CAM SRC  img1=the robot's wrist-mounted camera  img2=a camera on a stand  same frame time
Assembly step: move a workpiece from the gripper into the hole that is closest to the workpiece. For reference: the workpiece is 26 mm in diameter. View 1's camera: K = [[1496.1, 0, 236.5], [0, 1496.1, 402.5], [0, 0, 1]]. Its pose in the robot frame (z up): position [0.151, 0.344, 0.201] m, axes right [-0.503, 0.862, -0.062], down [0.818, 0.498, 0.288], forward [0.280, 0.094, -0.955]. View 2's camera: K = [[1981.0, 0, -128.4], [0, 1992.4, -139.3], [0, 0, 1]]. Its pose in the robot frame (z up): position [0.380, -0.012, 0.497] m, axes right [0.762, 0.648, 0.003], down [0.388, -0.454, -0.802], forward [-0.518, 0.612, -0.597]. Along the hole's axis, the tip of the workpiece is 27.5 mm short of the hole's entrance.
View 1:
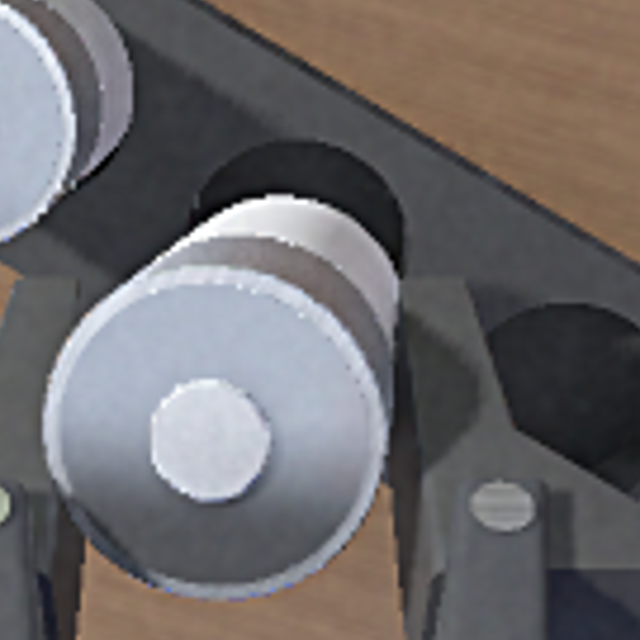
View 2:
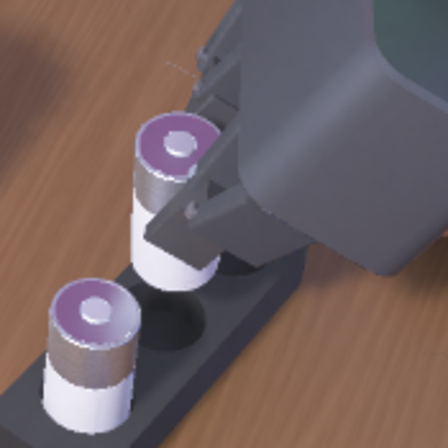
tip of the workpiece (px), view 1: (282,318)
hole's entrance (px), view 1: (296,253)
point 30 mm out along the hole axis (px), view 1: (289,308)
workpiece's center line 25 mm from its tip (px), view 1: (252,367)
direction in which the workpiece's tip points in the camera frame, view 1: [0.13, -0.23, 0.96]
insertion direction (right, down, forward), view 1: [0.06, -0.29, 0.96]
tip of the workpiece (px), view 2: (174,257)
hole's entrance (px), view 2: (160,315)
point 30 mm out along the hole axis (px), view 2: (169,248)
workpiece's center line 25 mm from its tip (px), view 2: (177,202)
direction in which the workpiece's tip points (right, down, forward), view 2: [0.07, 0.76, 0.64]
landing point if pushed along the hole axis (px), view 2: (166,318)
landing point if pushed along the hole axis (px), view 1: (289,266)
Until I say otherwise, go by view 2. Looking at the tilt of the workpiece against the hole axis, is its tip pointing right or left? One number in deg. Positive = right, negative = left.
3
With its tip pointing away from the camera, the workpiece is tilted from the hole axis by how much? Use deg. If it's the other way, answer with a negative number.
4
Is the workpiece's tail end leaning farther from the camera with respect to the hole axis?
no
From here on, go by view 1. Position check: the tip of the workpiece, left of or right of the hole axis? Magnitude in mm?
0.8 mm left
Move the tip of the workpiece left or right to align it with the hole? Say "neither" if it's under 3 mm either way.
neither
